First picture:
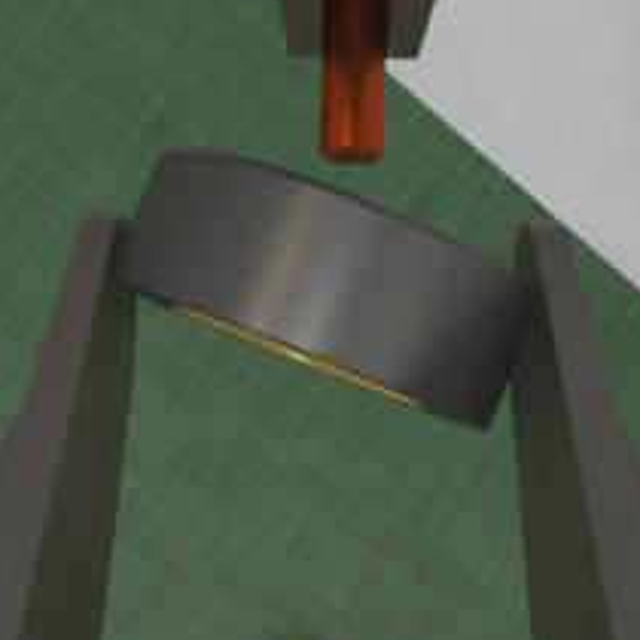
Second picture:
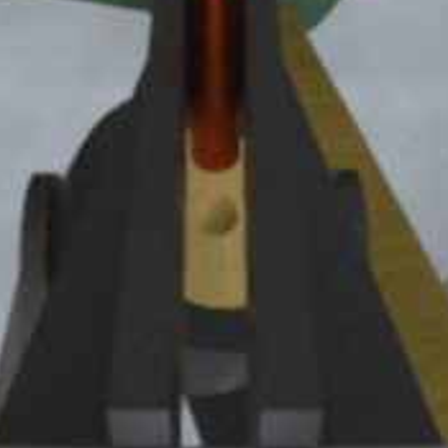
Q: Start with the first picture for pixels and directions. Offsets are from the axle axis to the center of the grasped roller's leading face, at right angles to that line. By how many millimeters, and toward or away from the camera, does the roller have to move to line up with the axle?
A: 3.9 mm away from the camera.

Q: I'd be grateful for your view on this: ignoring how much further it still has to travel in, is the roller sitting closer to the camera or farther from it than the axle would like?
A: closer

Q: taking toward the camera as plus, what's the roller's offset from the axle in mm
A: +3.9 mm

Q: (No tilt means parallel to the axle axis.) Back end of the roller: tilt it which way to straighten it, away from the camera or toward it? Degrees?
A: Toward the camera, 2.5°

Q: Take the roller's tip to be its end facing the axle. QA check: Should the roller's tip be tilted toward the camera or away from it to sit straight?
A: The tip should be tilted 2.5° away from the camera.

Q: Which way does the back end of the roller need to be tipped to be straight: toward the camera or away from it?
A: The back end needs to be tipped toward the camera.

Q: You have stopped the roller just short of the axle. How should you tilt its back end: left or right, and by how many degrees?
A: Right, 20.9°
